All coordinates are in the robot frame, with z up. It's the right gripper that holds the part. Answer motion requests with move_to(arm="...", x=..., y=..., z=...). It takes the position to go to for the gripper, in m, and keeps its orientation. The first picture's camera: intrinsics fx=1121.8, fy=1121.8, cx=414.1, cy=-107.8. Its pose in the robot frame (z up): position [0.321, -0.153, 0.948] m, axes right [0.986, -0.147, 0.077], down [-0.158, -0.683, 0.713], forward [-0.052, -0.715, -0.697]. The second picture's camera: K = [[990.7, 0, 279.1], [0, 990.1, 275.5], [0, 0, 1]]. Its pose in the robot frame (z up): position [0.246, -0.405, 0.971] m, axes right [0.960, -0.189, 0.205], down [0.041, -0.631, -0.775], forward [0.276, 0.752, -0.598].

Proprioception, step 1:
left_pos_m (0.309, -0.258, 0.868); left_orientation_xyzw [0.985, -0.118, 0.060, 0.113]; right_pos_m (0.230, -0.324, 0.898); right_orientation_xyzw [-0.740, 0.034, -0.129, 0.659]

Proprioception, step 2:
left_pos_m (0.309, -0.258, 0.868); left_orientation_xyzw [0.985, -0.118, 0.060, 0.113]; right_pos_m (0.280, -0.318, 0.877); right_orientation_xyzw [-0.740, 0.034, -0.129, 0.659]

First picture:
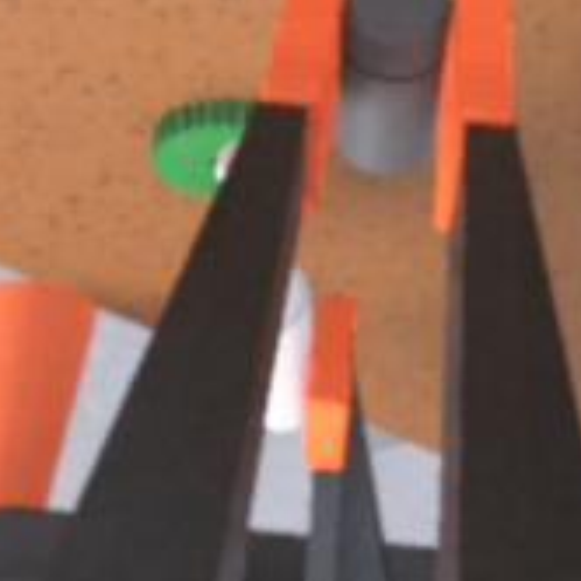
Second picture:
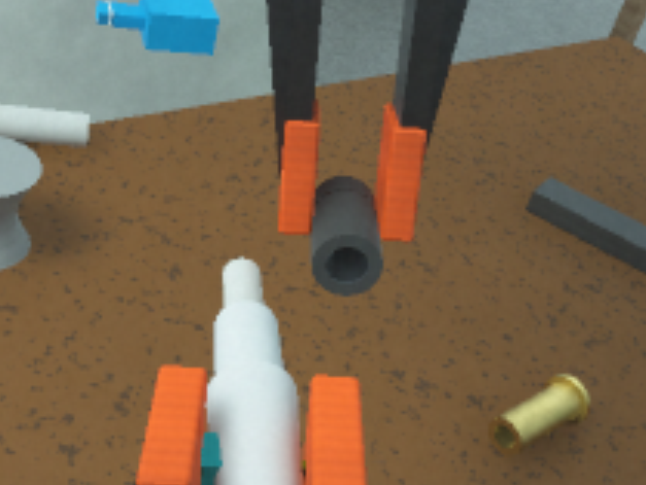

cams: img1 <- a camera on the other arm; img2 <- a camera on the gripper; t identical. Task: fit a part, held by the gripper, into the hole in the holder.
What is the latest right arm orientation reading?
[-0.740, 0.034, -0.129, 0.659]
